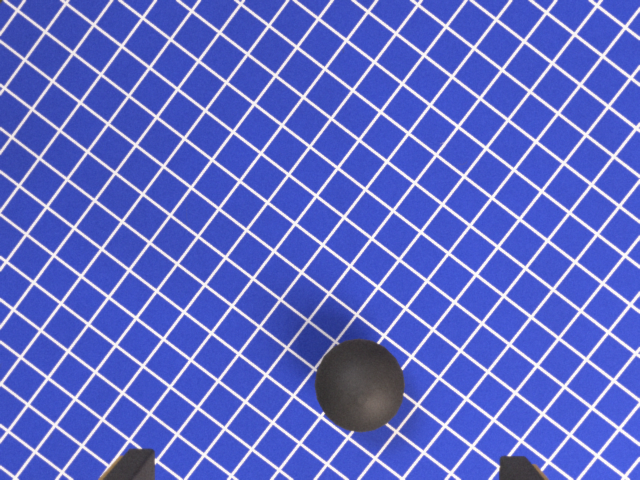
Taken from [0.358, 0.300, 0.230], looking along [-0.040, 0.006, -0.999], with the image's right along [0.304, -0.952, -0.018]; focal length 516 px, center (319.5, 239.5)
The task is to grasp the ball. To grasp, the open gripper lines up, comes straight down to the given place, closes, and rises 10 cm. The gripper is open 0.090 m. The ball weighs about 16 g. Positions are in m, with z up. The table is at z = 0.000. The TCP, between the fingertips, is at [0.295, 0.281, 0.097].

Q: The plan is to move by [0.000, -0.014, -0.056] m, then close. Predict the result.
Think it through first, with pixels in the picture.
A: Open fingertips: [242, 409] and [485, 414]
Their height above the table: 0.041 m
Way in: clear.
Between the pads: nothing. They close 0.004 m short of it.
Answer: The fingers miss it, and close on air.

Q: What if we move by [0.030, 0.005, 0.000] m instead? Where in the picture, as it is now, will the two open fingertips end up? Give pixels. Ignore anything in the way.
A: [169, 359] and [515, 365]

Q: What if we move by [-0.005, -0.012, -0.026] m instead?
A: [213, 458] and [501, 464]

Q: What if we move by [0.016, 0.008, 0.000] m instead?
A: [143, 404] and [487, 410]
